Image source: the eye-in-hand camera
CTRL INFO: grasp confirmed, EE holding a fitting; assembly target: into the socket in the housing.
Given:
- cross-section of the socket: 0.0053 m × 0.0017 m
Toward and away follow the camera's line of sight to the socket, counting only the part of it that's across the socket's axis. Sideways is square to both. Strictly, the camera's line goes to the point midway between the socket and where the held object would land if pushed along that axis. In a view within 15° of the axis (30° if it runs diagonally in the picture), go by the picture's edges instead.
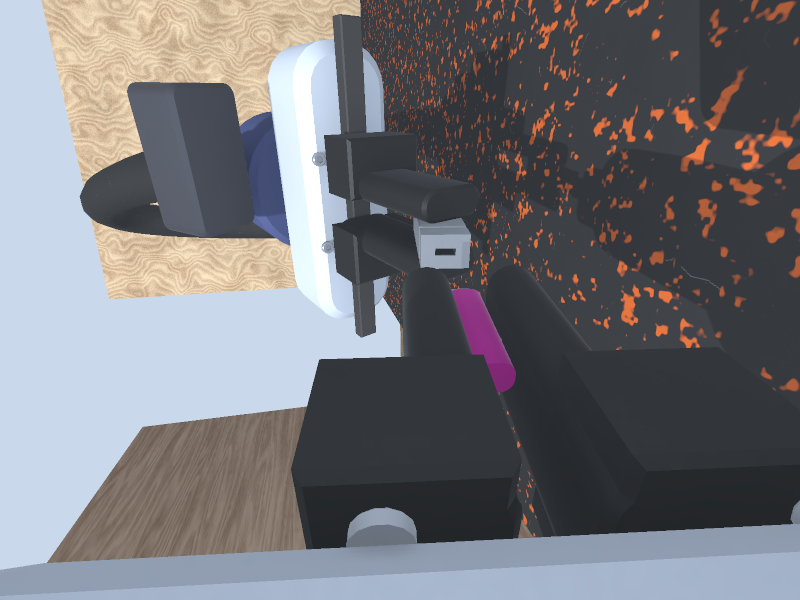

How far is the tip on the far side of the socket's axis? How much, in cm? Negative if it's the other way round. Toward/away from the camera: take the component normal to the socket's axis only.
0.31
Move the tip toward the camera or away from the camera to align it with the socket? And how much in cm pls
Toward, 0.31 cm
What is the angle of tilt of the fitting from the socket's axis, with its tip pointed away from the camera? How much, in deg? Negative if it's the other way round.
0
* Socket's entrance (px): (445, 252)
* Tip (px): (459, 290)
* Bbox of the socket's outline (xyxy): [435, 248, 455, 255]
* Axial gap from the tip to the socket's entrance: 1.86 cm
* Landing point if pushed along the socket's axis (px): (449, 261)
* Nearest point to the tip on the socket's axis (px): (455, 279)
